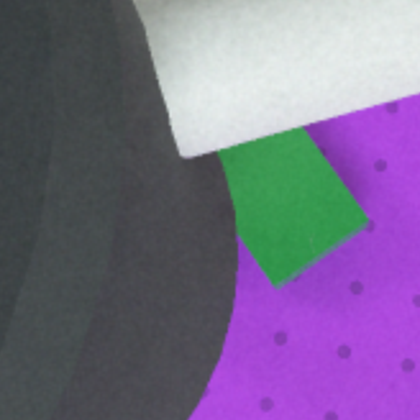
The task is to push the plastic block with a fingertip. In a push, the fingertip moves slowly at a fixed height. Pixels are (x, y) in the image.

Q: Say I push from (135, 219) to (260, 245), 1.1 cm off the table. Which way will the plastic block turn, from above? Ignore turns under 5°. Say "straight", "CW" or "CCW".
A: CCW
